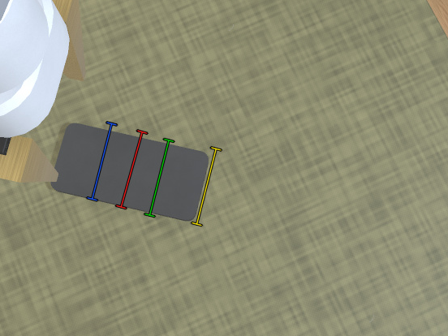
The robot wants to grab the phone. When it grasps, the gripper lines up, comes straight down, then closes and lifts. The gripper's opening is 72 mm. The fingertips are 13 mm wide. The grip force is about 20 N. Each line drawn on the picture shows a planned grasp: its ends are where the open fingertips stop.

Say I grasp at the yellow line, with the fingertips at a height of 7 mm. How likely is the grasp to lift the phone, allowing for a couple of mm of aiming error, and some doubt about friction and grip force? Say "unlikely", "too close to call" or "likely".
unlikely
